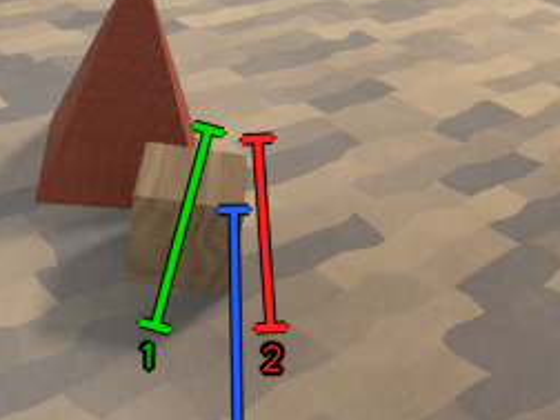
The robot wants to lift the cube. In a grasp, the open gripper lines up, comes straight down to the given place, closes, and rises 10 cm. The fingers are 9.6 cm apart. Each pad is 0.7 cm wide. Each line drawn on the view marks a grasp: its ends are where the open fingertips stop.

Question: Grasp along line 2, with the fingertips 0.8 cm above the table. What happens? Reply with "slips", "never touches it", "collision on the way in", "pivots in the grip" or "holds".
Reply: never touches it
